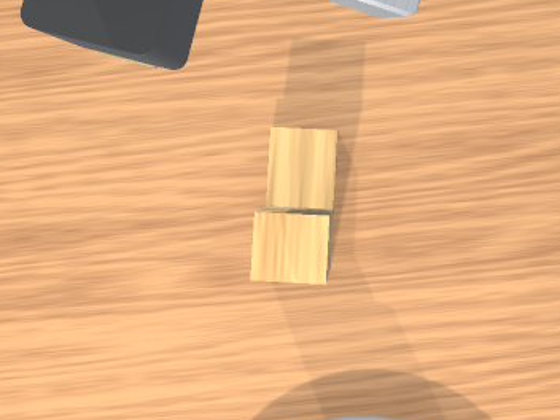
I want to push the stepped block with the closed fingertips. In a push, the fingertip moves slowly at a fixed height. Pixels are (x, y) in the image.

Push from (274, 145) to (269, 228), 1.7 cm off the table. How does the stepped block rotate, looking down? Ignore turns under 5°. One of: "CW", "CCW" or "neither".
CCW
